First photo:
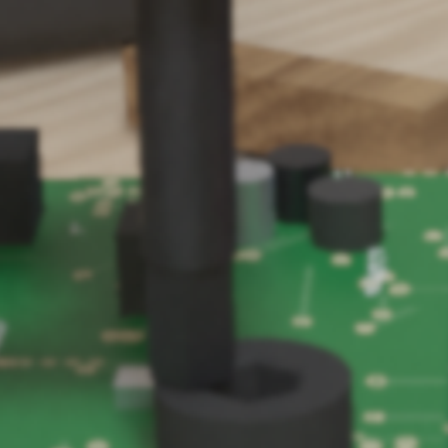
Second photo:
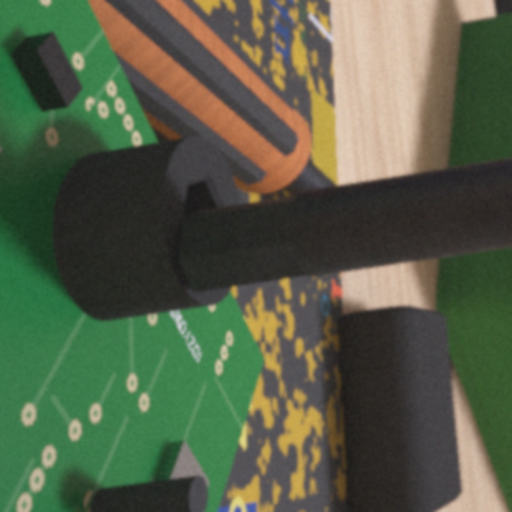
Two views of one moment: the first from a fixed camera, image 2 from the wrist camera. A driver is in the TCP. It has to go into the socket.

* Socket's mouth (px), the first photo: (252, 378)
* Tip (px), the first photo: (192, 373)
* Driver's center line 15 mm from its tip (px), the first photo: (188, 186)
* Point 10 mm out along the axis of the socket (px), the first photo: (246, 252)
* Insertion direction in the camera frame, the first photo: [0.06, 0.93, 0.37]
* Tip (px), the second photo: (192, 251)
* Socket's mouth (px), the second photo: (206, 219)
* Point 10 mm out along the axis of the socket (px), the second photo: (314, 201)
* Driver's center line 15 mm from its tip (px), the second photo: (365, 224)
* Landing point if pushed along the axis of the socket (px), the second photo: (189, 251)
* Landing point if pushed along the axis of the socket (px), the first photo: (192, 377)

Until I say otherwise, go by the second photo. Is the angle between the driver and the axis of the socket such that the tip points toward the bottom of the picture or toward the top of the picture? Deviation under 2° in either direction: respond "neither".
neither

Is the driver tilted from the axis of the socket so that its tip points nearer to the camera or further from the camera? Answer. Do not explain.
Nearer

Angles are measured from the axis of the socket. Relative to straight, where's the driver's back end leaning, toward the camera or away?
It's leaning away from the camera.

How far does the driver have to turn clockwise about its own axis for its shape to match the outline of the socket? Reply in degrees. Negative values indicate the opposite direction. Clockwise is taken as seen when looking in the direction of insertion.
0.0

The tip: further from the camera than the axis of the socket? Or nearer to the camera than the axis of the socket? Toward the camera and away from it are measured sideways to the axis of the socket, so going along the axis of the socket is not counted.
Nearer

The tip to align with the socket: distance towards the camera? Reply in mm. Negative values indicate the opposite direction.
-3.7
